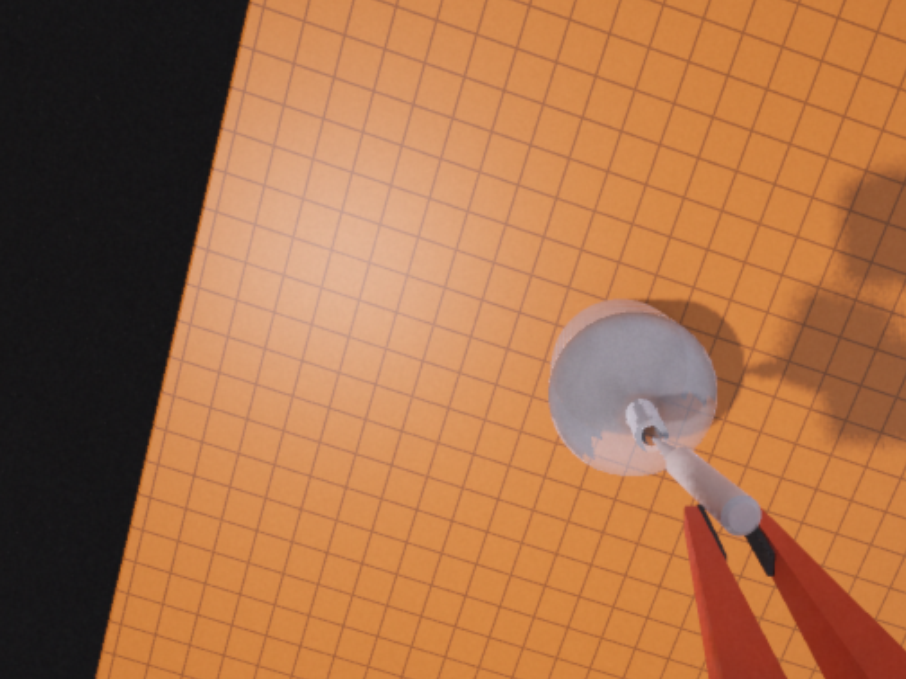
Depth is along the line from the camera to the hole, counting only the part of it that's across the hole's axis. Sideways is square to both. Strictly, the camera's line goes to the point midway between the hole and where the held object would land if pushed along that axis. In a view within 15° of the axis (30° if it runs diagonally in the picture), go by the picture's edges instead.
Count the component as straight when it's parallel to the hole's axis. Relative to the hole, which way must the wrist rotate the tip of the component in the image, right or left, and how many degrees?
Right, 7.7 degrees
